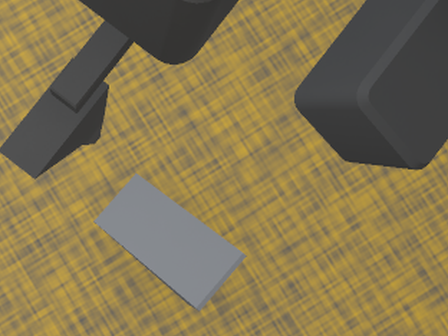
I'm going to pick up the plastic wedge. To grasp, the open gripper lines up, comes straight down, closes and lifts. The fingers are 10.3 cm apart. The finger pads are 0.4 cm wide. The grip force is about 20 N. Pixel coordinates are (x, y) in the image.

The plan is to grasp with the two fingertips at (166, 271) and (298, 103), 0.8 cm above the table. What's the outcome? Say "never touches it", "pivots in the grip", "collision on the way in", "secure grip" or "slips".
collision on the way in
